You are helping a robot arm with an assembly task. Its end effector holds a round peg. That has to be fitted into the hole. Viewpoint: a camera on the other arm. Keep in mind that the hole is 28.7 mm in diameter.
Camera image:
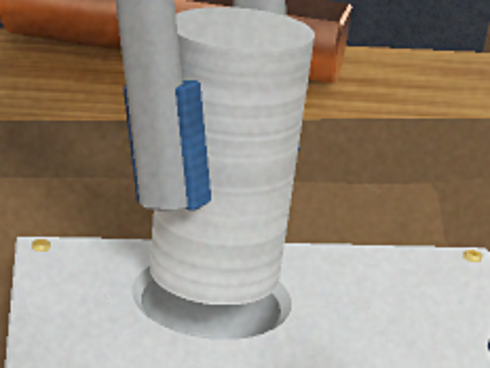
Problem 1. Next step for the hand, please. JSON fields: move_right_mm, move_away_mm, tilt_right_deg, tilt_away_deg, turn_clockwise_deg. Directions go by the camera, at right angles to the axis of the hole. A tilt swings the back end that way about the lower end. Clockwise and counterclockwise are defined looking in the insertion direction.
{"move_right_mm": 0.0, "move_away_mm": 0.0, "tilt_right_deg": 0, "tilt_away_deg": 0, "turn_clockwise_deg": 0}

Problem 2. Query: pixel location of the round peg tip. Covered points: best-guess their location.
[214, 270]

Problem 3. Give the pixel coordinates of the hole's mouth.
[211, 294]

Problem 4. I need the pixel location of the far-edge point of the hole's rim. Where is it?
[215, 261]

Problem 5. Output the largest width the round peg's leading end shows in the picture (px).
130 px

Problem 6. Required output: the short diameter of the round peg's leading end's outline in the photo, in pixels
64 px

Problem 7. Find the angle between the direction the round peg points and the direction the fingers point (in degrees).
13°

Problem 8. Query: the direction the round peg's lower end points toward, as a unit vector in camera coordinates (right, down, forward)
[-0.06, 0.88, 0.46]

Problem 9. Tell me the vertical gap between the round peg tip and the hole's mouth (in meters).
0.006 m

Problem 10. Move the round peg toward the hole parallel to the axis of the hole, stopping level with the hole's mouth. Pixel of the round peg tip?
[211, 294]

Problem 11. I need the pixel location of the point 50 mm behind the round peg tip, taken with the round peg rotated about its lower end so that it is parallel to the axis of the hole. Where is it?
[240, 29]
